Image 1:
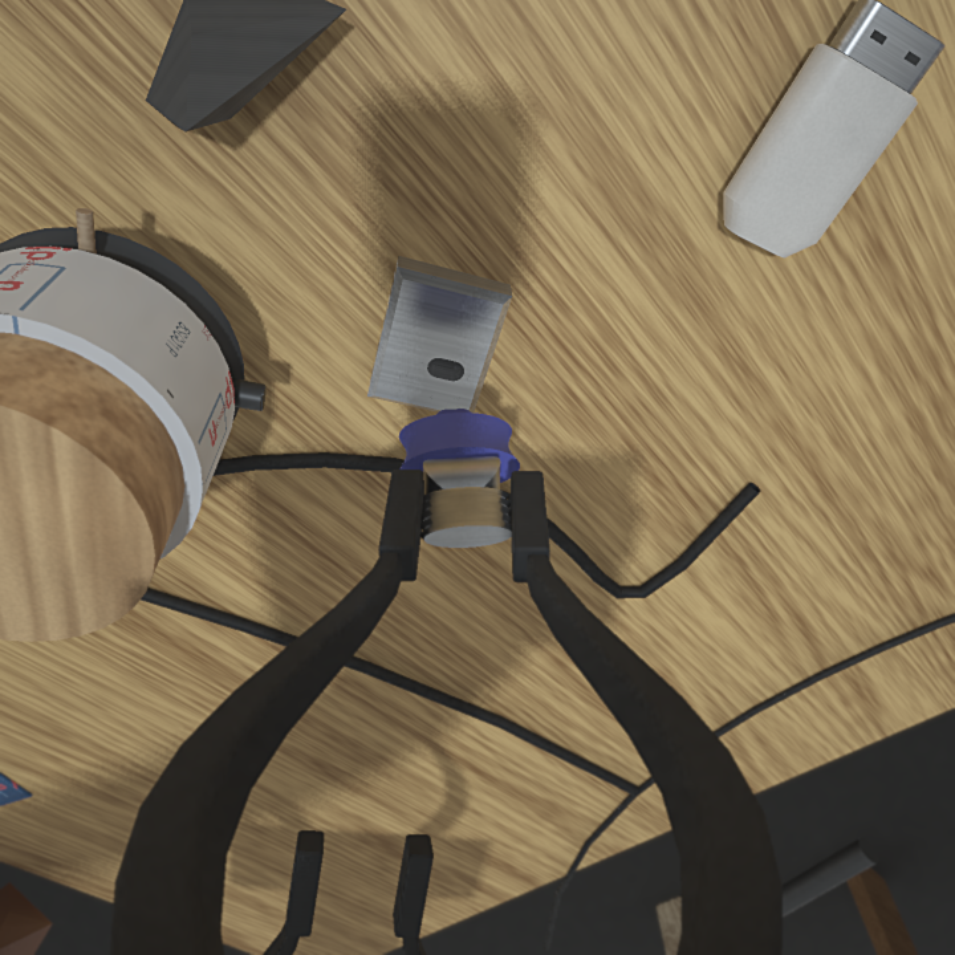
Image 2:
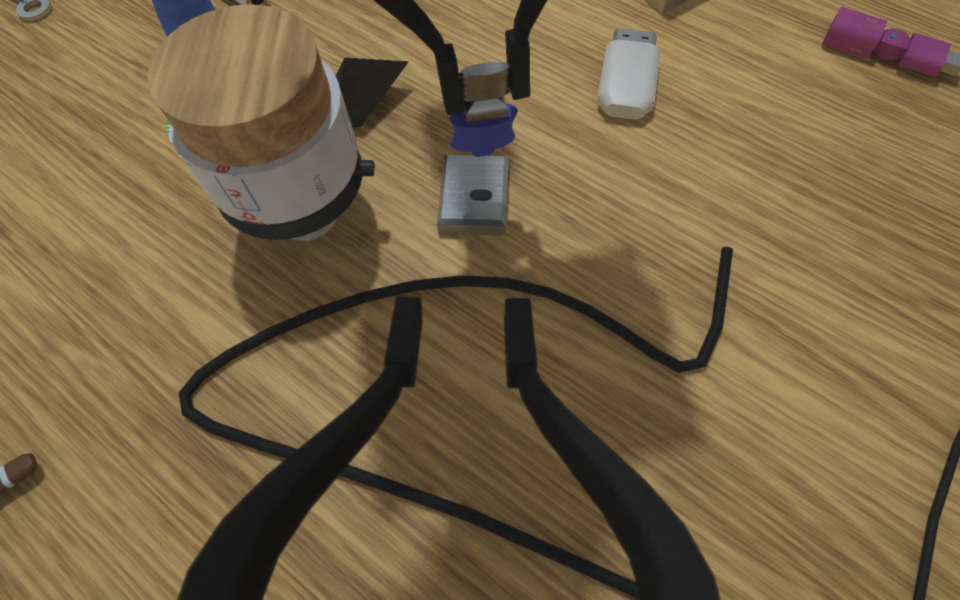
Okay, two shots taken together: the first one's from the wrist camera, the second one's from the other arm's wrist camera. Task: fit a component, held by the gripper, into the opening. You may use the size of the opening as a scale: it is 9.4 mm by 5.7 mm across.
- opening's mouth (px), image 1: (445, 369)
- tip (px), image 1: (453, 418)
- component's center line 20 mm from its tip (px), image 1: (460, 472)
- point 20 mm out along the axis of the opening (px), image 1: (446, 412)
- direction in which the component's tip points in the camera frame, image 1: [-0.10, -0.60, 0.79]
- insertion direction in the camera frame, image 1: [-0.05, -0.60, 0.80]
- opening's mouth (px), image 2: (480, 195)
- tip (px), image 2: (482, 151)
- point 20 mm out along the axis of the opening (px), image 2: (479, 163)
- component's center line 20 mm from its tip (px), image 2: (483, 112)
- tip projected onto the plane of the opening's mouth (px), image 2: (484, 191)
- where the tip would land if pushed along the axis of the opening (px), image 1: (452, 363)
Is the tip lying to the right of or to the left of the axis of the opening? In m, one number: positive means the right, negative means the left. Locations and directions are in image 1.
+0.0017
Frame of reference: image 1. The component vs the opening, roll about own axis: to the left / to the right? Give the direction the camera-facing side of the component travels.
left
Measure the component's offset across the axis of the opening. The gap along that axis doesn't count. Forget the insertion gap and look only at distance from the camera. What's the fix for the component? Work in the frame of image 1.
Move it away from the camera.
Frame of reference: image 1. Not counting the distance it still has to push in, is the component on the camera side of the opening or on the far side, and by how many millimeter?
On the camera side, 1.7 mm.
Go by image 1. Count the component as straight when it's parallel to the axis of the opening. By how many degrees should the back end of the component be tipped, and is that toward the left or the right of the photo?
3°, toward the left.
